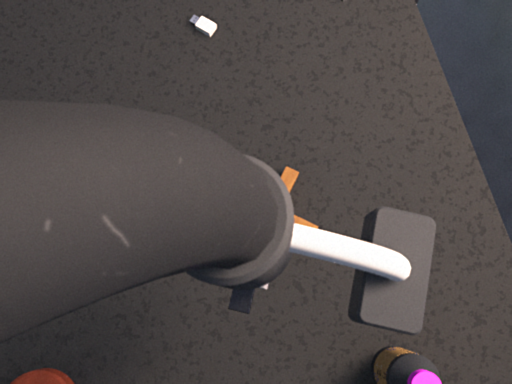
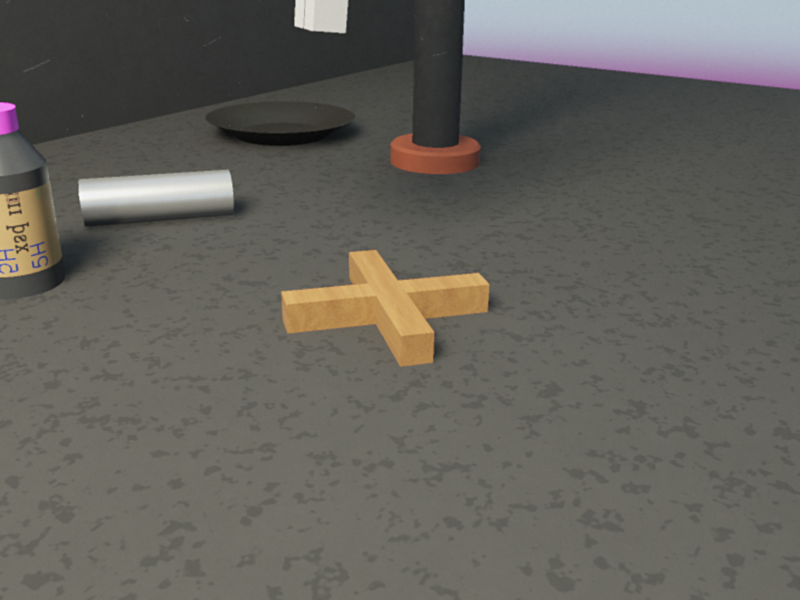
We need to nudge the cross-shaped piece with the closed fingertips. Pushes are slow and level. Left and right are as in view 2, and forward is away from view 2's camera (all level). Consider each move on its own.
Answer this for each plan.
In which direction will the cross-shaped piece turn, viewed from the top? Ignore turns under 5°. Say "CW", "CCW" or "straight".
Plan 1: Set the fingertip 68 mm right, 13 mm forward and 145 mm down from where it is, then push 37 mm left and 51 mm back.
CCW
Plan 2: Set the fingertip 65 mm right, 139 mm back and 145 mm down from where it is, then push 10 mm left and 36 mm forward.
straight
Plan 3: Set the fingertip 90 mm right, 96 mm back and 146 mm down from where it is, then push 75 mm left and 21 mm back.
CW
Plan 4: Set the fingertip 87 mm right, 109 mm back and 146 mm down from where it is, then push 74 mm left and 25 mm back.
CW
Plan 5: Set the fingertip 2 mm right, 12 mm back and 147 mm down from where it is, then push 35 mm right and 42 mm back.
CW
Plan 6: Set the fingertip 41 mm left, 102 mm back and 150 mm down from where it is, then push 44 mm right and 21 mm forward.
straight
